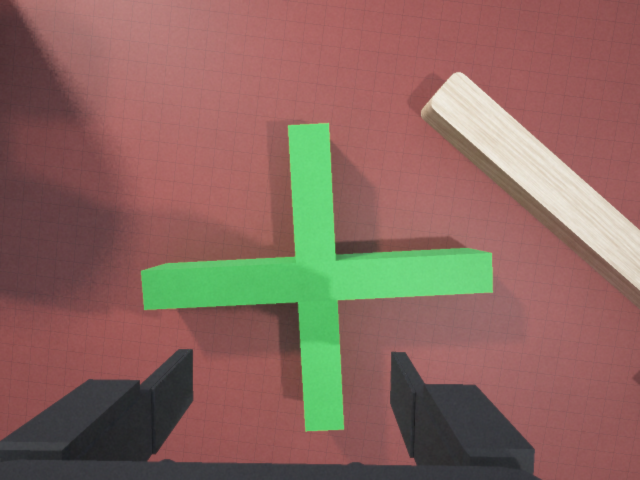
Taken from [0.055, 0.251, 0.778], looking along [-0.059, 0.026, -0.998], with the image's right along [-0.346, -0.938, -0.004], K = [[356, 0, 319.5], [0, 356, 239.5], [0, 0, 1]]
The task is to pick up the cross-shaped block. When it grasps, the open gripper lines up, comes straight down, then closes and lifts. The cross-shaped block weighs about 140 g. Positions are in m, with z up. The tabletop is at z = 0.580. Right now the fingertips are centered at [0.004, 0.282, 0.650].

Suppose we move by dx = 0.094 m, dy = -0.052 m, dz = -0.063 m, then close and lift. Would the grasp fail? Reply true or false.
false
